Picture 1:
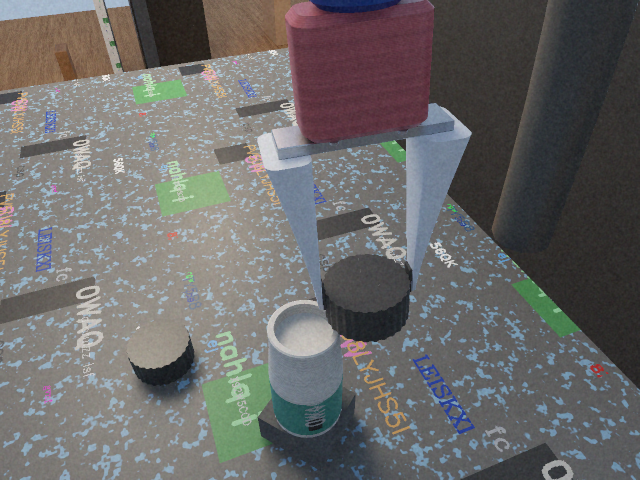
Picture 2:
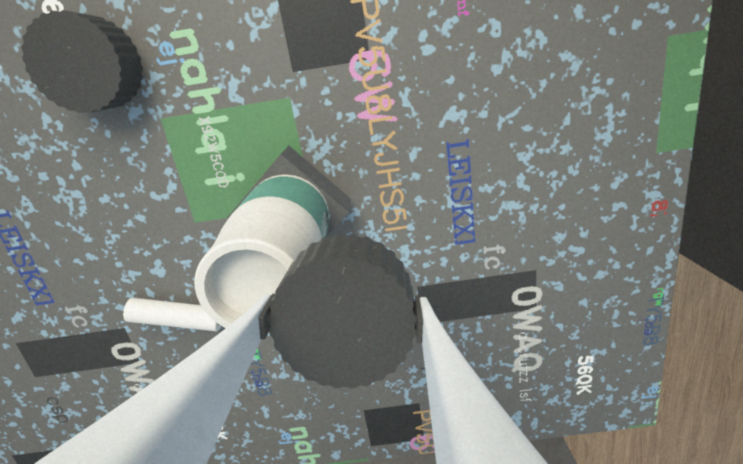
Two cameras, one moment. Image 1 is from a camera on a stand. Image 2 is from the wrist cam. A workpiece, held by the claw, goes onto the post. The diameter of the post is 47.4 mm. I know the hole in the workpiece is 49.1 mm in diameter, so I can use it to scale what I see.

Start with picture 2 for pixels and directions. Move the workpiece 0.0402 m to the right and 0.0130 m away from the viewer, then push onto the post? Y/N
No. That move goes the wrong way. Swing the workpiece's rear end 4 deg to the right and 4 deg away from the viewer, pivoting on its leading end. Shift the workpiece 0.0402 m to the left and 0.0130 m away from the viewer. Then slide it straight on.
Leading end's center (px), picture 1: [366, 310]
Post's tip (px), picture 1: [303, 326]
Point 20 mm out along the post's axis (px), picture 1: [302, 306]
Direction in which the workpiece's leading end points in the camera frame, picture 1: [0.08, 0.79, 0.61]
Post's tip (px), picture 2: [250, 290]
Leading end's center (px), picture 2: [348, 294]
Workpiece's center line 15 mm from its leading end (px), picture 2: [344, 311]
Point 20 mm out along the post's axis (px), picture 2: [236, 316]
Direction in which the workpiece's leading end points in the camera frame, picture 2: [0.04, -0.30, 0.95]
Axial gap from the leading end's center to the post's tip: 0.0045 m
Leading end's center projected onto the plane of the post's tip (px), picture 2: [348, 289]
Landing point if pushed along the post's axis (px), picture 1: [366, 314]
